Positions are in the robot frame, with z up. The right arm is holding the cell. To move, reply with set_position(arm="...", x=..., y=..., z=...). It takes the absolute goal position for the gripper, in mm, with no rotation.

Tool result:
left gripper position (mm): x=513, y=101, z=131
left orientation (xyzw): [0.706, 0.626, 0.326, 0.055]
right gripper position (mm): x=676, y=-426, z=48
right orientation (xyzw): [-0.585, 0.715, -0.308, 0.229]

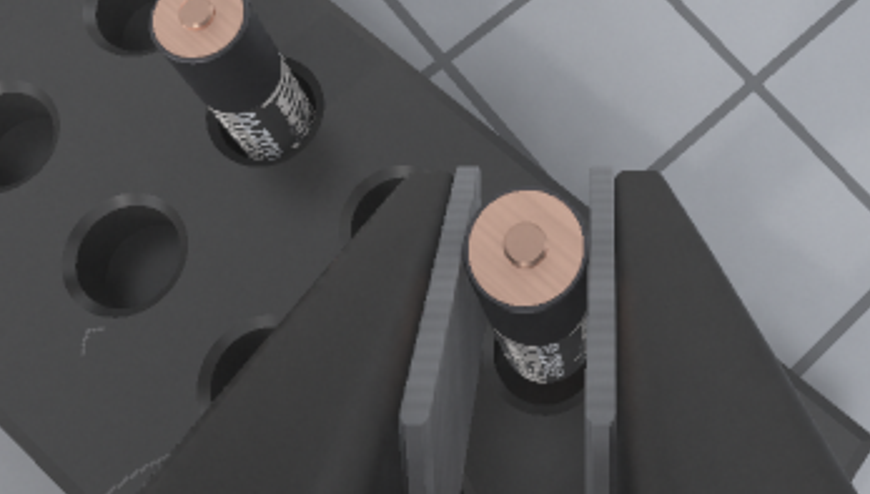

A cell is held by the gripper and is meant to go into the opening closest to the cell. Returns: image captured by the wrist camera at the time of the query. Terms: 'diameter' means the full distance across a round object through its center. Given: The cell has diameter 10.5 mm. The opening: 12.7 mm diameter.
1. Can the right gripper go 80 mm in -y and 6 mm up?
set_position(arm="right", x=676, y=-506, z=54)
